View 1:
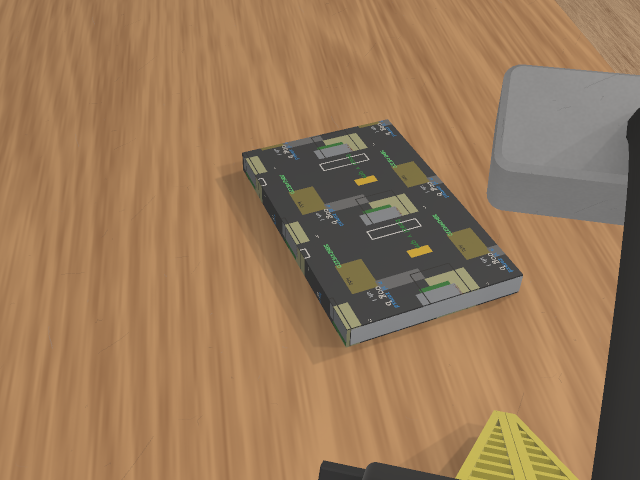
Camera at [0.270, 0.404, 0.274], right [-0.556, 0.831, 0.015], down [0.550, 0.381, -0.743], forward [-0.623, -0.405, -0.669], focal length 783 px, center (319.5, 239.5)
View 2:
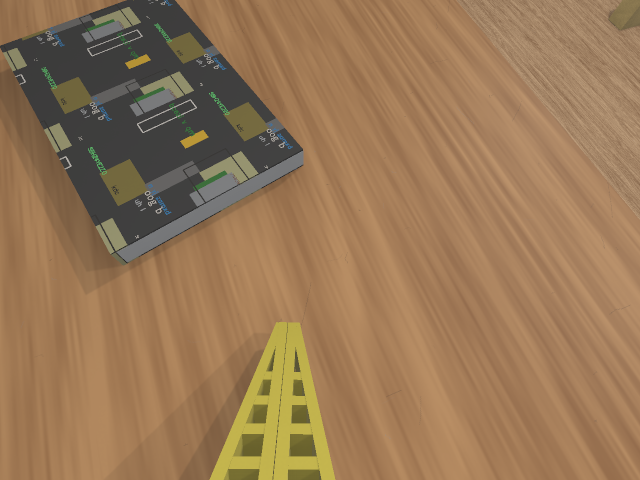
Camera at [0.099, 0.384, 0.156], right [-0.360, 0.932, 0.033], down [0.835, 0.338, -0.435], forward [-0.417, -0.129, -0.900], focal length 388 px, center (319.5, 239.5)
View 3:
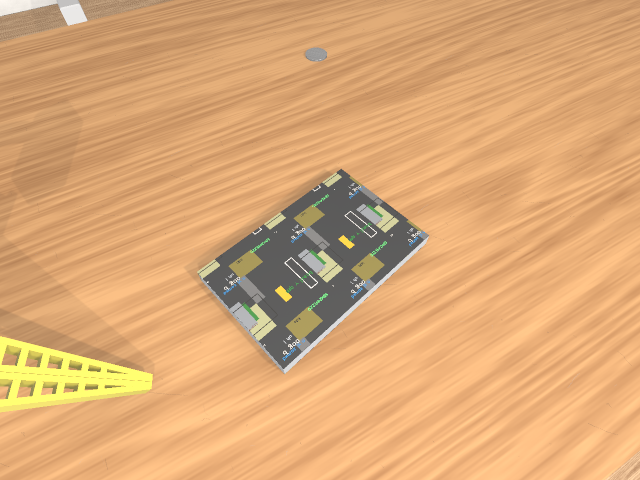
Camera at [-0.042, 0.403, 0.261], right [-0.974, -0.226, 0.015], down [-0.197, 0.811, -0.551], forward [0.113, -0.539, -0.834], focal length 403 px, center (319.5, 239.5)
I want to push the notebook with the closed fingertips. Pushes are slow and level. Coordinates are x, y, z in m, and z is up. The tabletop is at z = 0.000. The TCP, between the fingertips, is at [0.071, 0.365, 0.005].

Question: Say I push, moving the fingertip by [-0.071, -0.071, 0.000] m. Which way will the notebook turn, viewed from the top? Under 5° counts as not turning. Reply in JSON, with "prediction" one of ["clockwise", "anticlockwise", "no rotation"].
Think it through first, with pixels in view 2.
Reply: The push goes from [288, 332] to [210, 142].
In view 2, it goes mostly up.
The center of mass is at [146, 103].
The push's line passes right of the center of mass.
Pushing up, right of the center of mass, turns it counterclockwise.
Answer: {"prediction": "anticlockwise"}

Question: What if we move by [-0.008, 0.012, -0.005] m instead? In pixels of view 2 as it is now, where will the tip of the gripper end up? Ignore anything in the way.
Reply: [325, 327]

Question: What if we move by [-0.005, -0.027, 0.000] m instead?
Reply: [231, 295]
